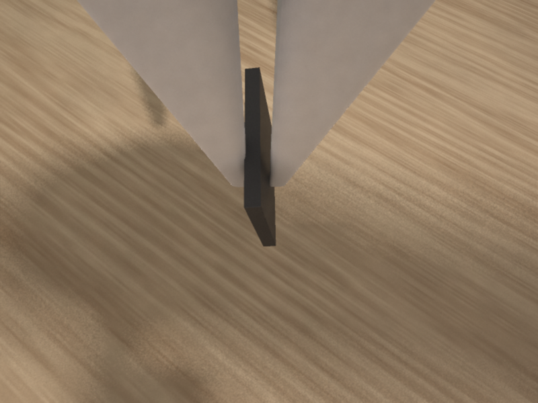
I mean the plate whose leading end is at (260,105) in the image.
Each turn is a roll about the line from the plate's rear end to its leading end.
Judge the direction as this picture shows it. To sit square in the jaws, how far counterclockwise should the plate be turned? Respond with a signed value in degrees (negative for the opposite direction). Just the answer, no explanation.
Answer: -8
